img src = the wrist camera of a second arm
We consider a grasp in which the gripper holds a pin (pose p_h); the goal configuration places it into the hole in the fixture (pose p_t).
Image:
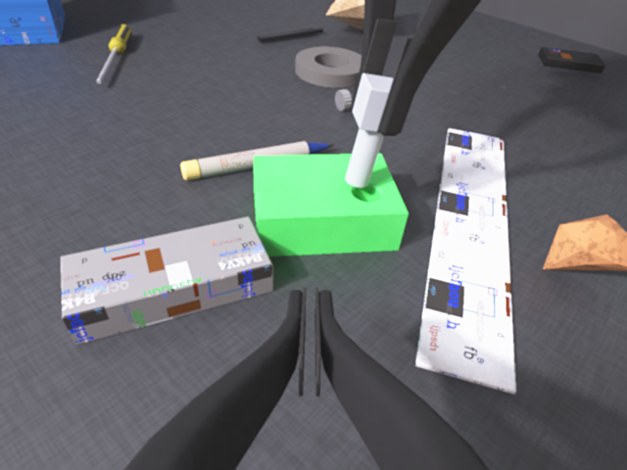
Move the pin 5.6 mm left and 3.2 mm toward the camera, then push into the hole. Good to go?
Not yet. That move goes the wrong way. Swing the pin's back end 7° left and 5° toward the camera, pivoting on its leading end. Shift the pin 5.6 mm right and 3.2 mm toward the camera. Then guide it straight in.
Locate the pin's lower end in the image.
x=356, y=180
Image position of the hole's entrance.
x=366, y=192
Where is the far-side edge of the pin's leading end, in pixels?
x=357, y=174
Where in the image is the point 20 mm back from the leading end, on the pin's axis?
x=368, y=143
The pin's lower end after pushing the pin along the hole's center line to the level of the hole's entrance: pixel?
x=355, y=186
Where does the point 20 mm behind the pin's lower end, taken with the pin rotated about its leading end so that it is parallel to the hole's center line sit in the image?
x=362, y=144
